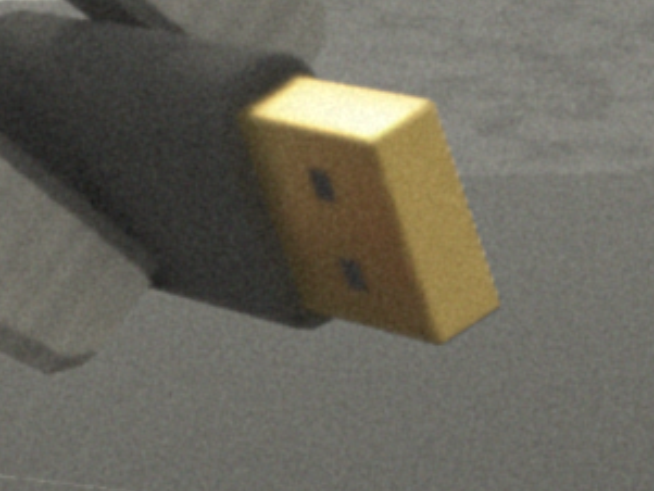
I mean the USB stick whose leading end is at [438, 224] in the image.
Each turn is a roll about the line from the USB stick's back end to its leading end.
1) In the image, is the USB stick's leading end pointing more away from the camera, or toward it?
toward

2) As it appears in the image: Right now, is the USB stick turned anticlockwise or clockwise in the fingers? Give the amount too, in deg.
clockwise, 18.7°

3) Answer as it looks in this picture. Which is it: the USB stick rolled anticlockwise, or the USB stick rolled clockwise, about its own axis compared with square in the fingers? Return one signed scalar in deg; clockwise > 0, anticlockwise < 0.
18.7
